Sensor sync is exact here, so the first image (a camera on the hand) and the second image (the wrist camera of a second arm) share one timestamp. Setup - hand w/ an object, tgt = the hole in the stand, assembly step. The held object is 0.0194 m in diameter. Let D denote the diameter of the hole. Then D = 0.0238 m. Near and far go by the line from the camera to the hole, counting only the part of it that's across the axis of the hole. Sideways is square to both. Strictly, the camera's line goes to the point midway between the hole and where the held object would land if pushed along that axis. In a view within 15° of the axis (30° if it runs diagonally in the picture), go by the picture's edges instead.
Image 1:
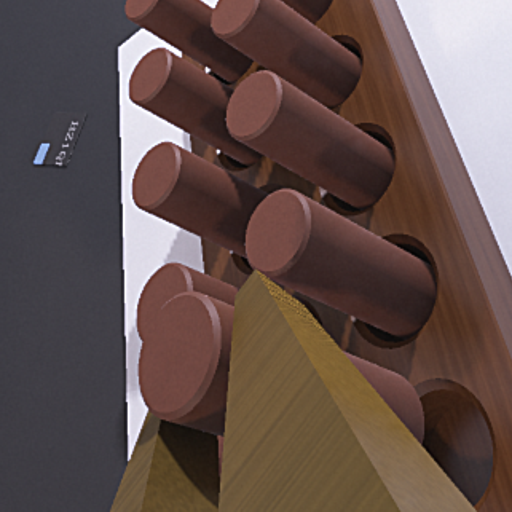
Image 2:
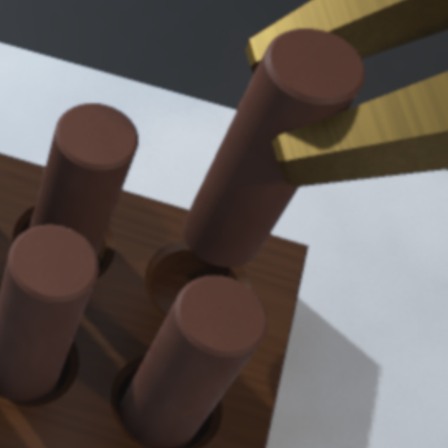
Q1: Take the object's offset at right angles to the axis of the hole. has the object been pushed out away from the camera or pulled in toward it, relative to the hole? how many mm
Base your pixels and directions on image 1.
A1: pulled in toward the camera, 0.7 mm

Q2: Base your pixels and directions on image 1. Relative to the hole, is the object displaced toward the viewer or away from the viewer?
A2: Toward the viewer

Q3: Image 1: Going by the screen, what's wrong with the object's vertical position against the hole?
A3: It's high

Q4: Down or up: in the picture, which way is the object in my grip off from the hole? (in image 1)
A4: up
